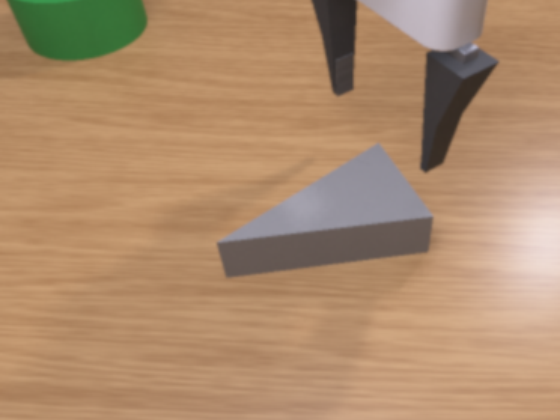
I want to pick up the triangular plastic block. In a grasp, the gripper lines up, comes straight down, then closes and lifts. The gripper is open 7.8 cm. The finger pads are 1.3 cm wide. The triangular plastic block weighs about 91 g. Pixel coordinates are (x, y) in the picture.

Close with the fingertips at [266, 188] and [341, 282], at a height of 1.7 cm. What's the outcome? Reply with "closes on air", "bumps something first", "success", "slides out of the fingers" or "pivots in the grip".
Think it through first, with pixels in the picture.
Way in: clear.
The fingers overlap it by 1.4 cm from their tips.
Width at the pads: 2.9 cm
Once gripped, the pads press on it about 15° from head-on.
Weight: about 91 g
Center of mass: [346, 216], 2.7 cm horizontally from the middle of where it's gripped
The pads can hold that.
Answer: success
